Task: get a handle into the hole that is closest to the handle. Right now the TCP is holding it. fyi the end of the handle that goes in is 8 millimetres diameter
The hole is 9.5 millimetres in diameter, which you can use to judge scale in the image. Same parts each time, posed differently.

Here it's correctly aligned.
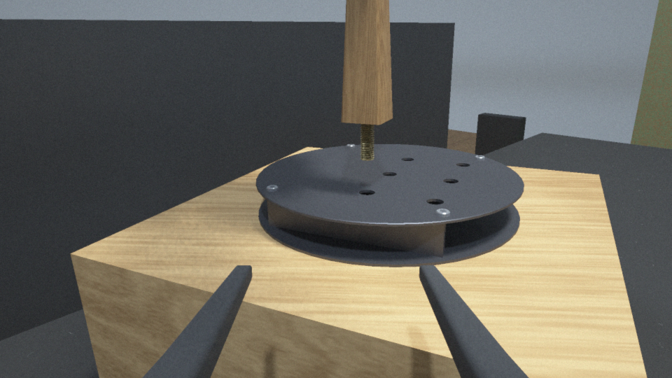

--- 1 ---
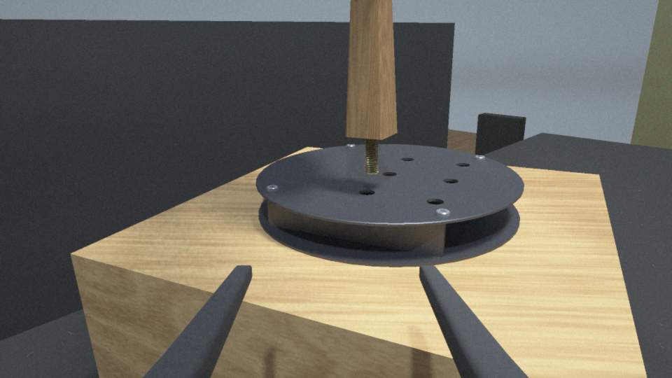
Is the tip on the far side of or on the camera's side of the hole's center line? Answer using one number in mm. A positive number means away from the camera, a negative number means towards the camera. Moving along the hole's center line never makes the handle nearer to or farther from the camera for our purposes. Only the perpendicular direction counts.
0.7

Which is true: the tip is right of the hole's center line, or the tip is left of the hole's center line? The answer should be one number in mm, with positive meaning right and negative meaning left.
2.7
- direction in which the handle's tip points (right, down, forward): [0.03, 0.95, 0.31]

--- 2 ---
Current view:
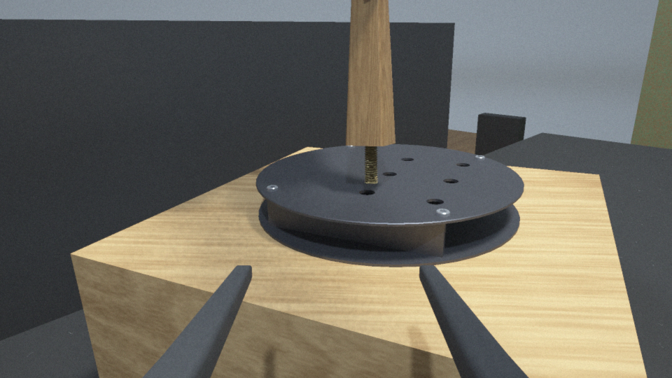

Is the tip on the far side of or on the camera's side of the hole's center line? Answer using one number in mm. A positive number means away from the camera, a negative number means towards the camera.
0.3

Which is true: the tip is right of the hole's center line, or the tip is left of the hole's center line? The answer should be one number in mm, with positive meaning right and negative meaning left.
2.4
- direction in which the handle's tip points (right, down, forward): [0.02, 0.98, 0.19]

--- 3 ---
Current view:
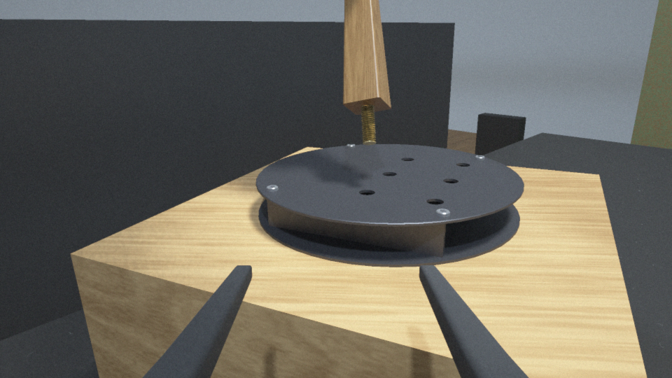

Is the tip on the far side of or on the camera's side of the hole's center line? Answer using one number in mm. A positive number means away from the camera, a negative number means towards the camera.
5.6

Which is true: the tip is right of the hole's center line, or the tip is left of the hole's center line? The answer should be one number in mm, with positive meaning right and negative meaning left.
1.3
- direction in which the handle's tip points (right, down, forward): [0.04, 0.99, -0.16]

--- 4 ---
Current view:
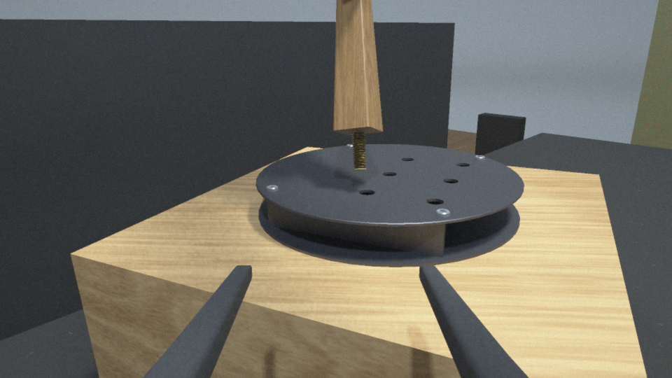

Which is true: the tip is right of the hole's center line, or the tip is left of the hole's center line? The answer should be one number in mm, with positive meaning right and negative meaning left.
-4.3
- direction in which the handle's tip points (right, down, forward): [0.03, 1.00, -0.03]

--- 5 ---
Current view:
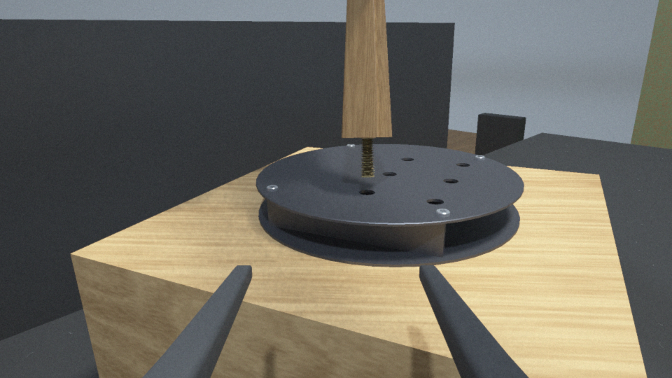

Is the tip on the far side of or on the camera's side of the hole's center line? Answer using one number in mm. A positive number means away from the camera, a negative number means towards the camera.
-3.9

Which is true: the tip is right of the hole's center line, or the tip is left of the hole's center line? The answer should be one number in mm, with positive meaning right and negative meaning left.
0.3
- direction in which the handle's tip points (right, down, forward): [0.02, 0.99, 0.12]

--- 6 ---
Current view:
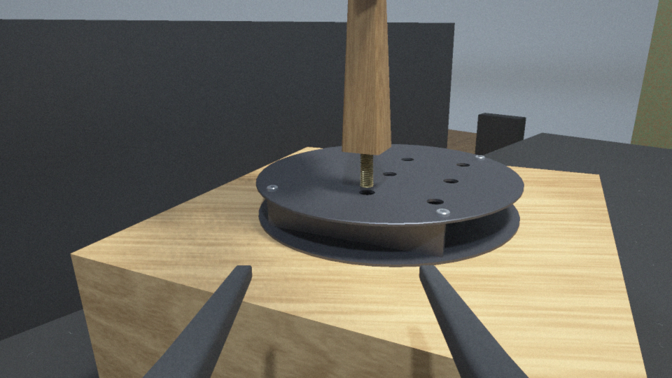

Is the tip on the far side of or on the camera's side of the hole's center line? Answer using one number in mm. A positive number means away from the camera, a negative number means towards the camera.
3.7

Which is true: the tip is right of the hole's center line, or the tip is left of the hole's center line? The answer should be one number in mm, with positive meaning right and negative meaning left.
-0.2
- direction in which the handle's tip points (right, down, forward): [0.02, 0.94, 0.33]

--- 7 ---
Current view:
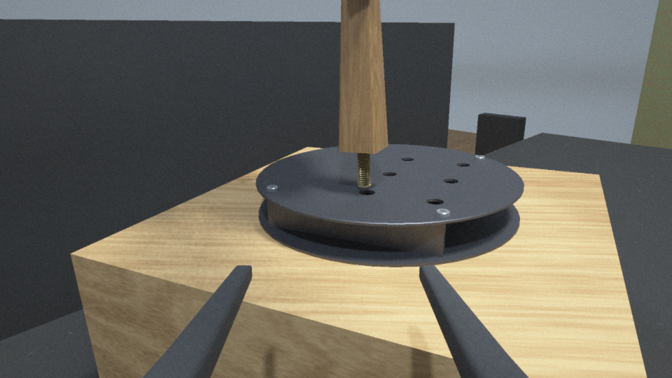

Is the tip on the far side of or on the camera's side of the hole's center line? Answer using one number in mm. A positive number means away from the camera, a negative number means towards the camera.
2.6

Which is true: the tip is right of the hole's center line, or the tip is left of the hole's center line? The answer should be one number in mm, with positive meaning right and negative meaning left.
-1.6
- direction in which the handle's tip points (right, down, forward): [0.04, 0.95, 0.30]
